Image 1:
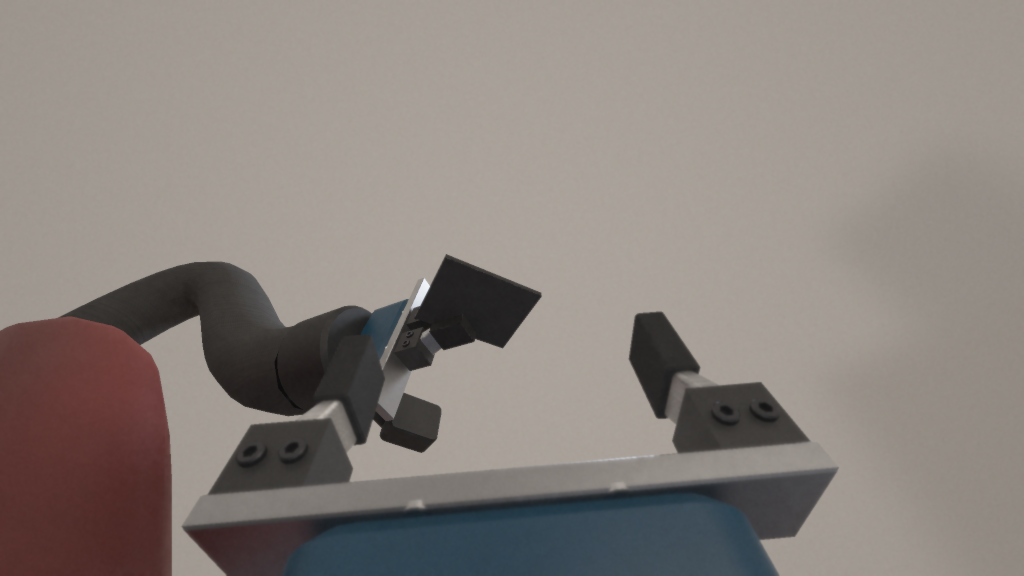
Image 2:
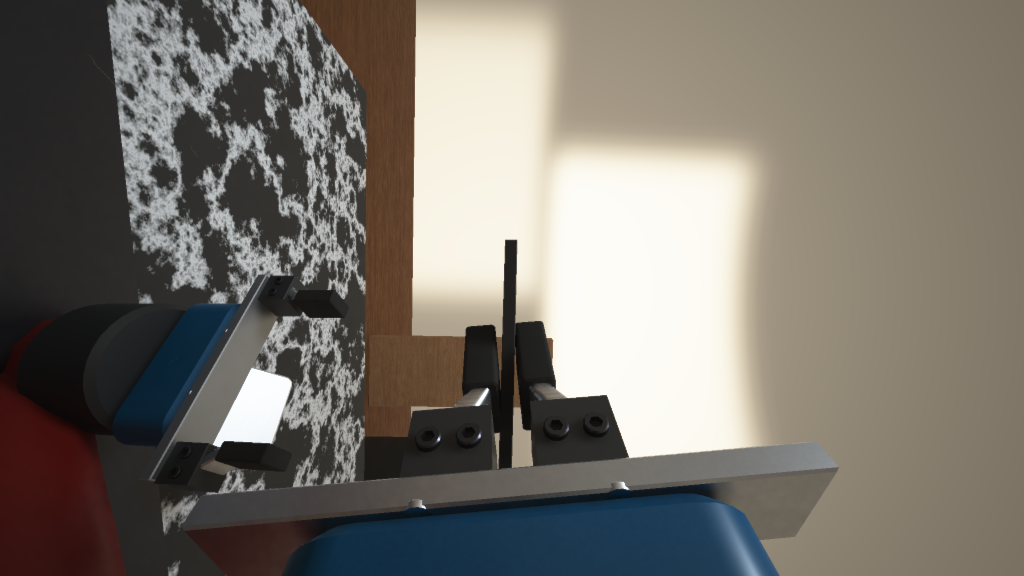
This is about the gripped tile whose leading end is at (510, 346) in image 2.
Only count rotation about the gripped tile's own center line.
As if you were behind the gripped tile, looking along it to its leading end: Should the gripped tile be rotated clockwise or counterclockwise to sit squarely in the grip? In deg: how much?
5.9° counterclockwise
